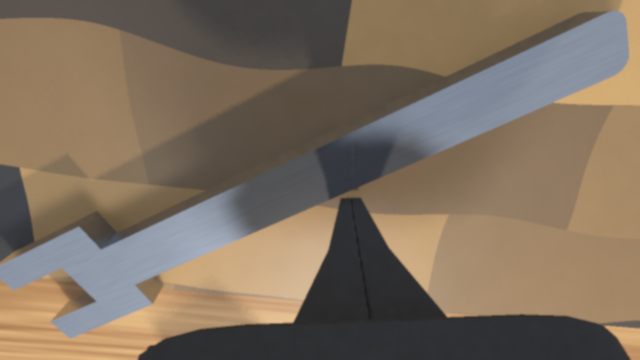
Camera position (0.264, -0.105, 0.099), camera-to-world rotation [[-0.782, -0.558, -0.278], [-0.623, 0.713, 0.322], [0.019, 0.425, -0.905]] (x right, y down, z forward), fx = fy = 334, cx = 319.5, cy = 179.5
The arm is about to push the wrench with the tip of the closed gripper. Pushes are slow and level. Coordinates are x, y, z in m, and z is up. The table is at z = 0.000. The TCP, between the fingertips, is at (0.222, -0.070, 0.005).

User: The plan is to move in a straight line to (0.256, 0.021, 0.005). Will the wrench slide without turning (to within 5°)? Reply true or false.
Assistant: true
